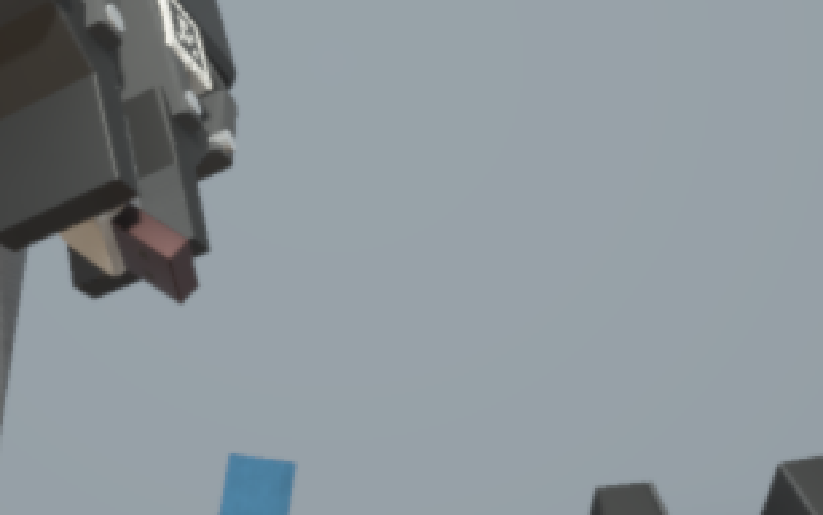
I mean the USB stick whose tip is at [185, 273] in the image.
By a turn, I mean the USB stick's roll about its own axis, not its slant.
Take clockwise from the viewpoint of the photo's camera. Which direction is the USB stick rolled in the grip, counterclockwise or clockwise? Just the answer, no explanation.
Clockwise

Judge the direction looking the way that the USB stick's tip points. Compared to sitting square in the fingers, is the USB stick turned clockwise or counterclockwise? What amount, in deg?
Counterclockwise, 22°
